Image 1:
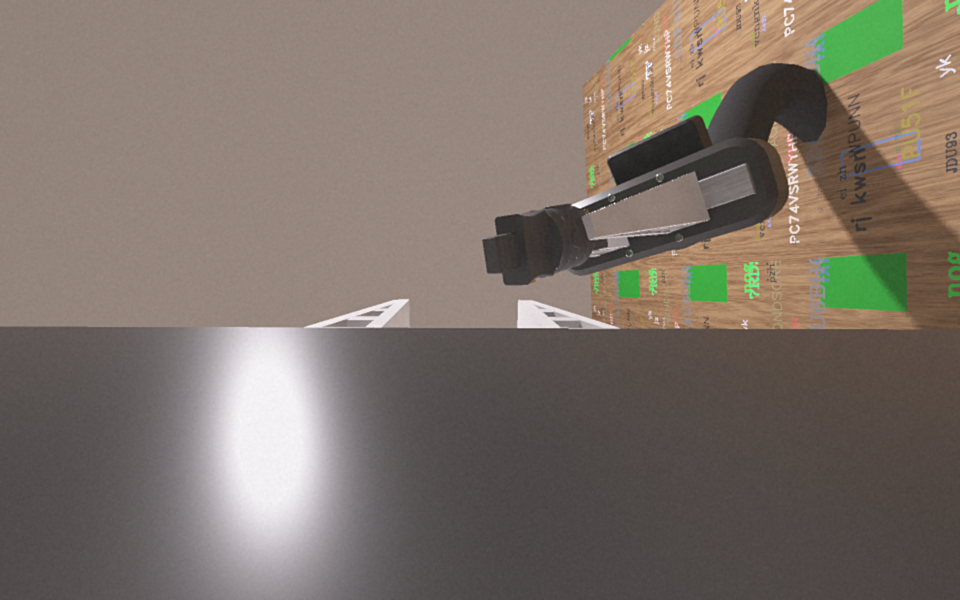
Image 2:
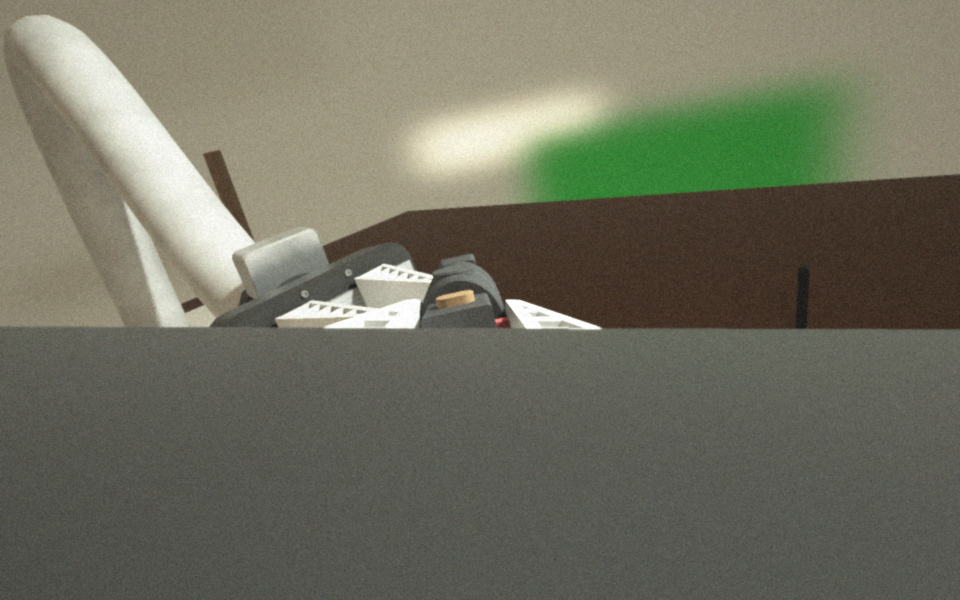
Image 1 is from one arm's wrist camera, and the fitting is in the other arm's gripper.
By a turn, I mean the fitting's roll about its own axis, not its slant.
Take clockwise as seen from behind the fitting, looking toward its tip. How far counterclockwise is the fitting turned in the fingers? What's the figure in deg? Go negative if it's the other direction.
13
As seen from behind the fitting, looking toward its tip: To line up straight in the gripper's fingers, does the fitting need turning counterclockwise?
No
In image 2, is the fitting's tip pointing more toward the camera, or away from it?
Away
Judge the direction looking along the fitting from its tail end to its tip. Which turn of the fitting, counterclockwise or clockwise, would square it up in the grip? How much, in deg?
Clockwise, 13°
